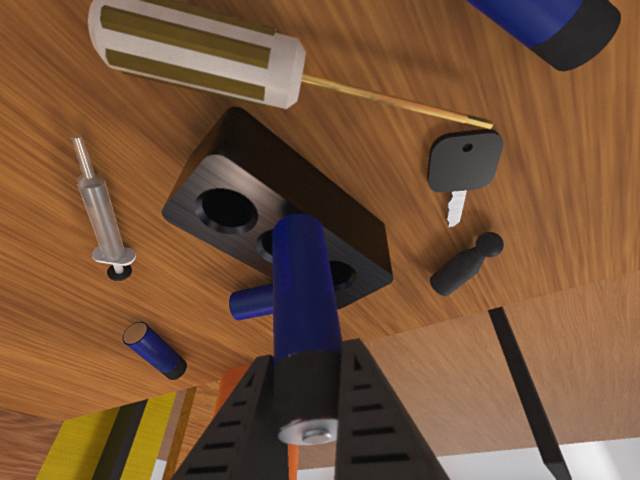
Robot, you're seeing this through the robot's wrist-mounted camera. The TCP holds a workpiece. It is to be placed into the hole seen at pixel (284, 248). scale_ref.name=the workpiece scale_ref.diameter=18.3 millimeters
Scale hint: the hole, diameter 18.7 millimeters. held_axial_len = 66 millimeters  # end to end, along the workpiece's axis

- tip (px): [298, 232]
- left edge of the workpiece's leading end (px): [272, 232]
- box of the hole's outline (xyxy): [260, 231, 307, 262]
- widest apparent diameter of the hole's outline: 47 px
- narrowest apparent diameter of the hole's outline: 31 px
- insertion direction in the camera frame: [0.02, -0.73, 0.68]
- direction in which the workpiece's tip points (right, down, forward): [-0.11, -0.69, 0.71]
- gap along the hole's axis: 5.6 mm
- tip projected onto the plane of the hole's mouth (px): [299, 221]
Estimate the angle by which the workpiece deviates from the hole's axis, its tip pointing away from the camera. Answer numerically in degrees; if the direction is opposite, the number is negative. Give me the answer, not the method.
4
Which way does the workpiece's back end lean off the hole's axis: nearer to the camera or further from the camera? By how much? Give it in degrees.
nearer, 4°
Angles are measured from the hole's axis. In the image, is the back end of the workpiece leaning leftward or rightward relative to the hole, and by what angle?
Rightward, 7°
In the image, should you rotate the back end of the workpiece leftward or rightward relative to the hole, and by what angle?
Leftward, 7°
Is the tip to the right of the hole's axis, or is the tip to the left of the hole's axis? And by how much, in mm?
right, 4.7 mm
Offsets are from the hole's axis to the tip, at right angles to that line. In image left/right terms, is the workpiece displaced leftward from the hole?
No
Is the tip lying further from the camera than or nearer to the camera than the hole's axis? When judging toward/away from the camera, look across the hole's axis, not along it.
nearer
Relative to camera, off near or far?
Near
